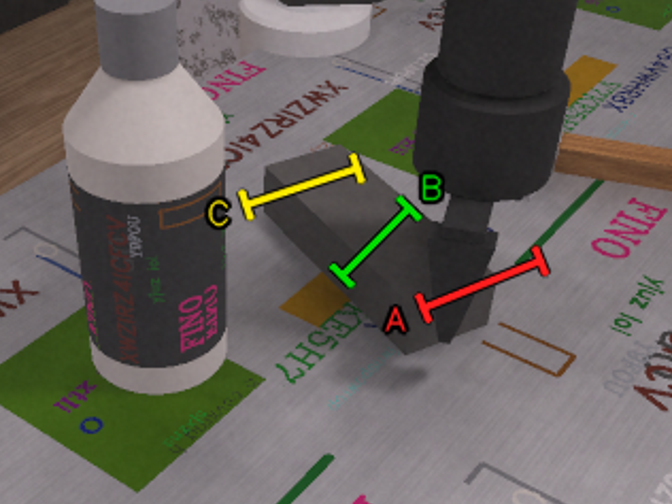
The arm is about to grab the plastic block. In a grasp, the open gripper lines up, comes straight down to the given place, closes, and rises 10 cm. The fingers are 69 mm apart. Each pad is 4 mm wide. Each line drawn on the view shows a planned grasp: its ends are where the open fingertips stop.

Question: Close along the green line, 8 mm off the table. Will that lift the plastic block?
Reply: No
